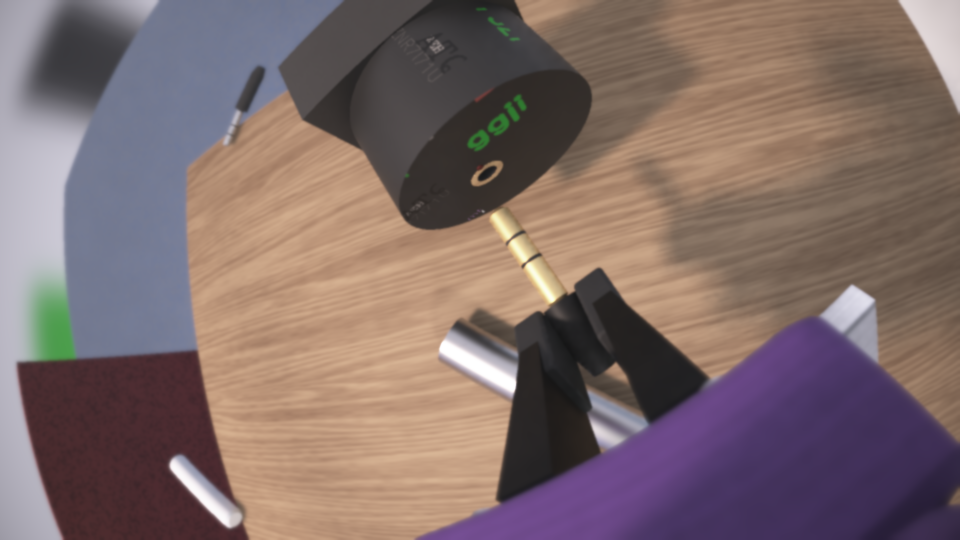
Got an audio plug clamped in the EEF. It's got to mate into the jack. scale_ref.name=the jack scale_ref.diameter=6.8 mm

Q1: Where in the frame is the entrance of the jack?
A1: (487, 173)
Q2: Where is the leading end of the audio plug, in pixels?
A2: (497, 211)
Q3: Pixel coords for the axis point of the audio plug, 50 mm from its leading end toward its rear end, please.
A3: (602, 366)
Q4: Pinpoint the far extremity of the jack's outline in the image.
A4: (489, 177)
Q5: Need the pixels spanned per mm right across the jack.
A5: 3.4
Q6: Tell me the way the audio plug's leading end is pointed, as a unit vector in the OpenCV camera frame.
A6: [-0.53, -0.81, 0.26]
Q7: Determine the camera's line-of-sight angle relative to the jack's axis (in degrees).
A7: 65°
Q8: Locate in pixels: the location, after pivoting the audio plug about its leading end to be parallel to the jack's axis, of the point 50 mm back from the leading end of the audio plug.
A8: (602, 366)
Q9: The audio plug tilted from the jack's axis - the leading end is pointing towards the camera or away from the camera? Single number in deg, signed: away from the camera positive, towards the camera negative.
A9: 1
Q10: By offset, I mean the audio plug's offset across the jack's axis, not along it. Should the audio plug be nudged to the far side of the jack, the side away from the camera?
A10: Yes
